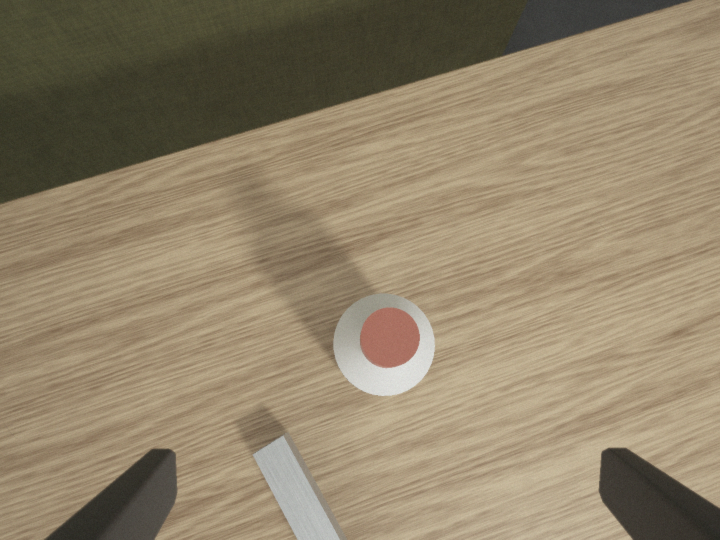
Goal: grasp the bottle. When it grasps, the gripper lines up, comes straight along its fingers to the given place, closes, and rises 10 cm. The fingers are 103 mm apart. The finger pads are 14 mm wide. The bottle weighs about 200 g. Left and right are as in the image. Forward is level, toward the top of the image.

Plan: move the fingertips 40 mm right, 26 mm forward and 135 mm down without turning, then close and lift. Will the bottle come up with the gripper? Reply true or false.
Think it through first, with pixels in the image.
Open fingertips: (346, 372) and (542, 372)
Their height above the table: 111 mm
Way in: clear.
The fingers overlap it by 13 mm from their tips.
They meet a corner or a slope.
That's too steep for friction to hold.
Answer: false
